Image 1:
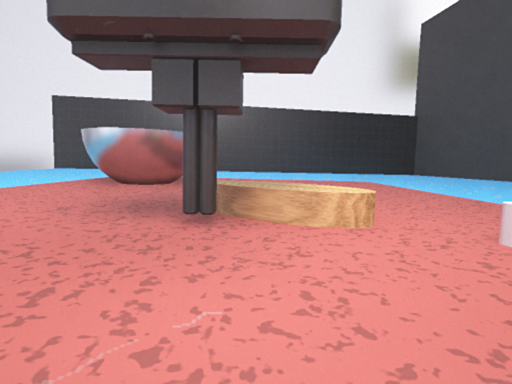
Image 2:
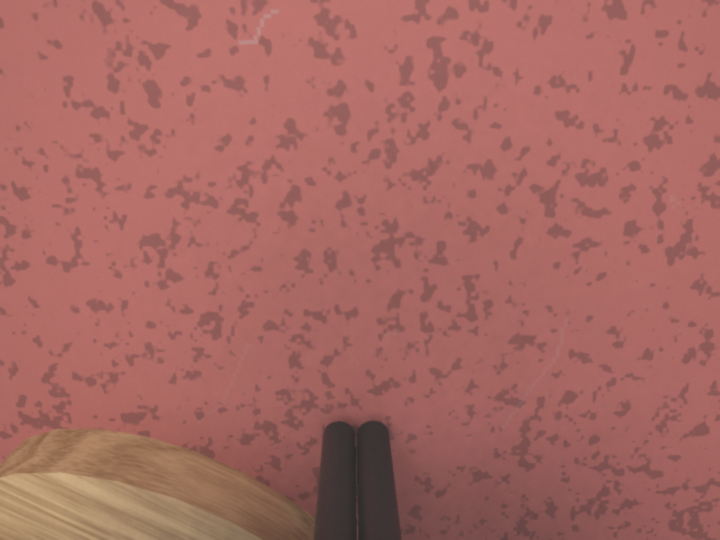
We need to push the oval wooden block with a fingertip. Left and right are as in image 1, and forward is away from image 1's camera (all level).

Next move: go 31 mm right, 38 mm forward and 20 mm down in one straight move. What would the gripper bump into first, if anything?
The table
